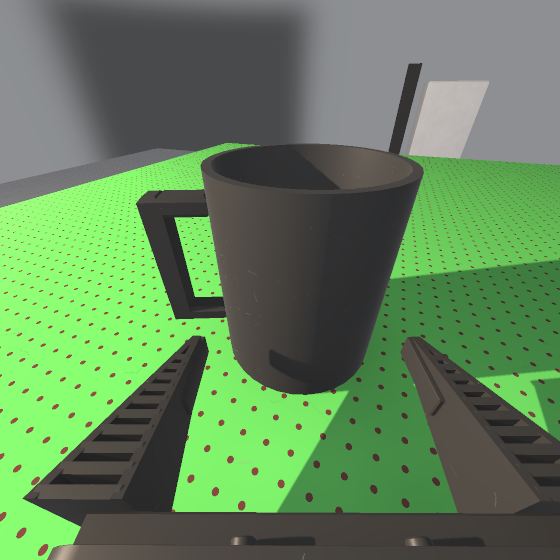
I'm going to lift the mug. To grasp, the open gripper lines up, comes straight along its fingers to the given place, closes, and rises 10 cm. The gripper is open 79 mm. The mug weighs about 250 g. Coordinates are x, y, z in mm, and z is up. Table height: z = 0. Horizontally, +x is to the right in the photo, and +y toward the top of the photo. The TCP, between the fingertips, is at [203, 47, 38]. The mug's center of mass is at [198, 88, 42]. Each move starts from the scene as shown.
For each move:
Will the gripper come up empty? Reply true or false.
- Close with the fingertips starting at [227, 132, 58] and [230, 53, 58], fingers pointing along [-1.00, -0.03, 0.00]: true
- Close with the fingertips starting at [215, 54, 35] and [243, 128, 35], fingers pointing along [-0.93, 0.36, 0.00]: true
